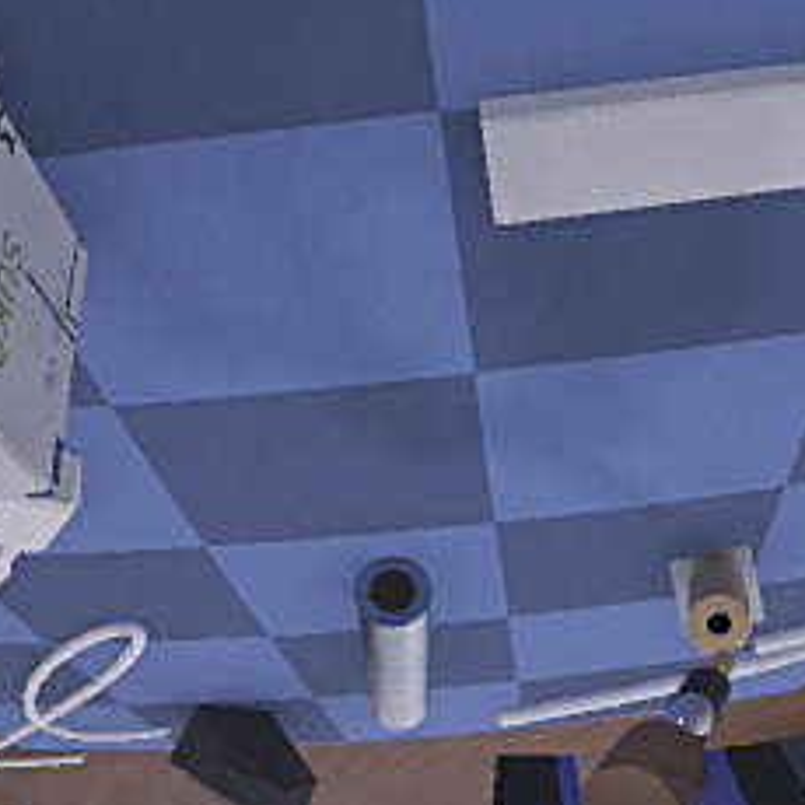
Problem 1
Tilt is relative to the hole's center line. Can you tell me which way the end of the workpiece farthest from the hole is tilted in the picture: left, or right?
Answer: Left
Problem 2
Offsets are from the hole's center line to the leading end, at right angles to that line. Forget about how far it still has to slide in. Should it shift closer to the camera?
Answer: No
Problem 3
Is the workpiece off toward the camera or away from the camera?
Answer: toward the camera
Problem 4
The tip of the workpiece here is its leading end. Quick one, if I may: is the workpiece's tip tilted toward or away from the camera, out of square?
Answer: Away
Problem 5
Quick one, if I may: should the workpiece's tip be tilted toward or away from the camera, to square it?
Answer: Toward
